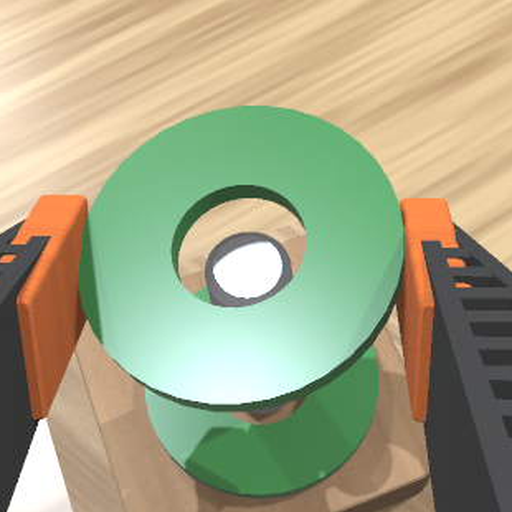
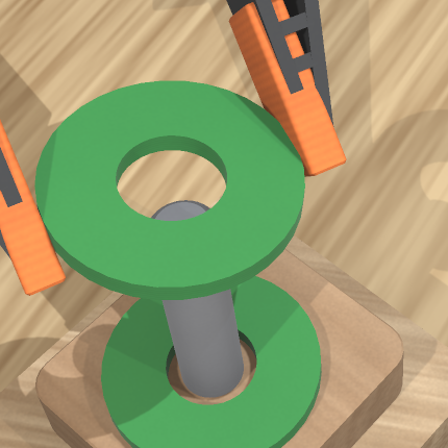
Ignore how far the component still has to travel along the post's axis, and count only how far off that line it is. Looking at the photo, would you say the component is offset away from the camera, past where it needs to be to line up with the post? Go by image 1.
No
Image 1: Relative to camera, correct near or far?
Far
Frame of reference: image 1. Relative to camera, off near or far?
Near
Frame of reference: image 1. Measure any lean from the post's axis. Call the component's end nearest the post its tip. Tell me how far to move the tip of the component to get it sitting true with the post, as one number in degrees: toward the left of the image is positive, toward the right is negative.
7°
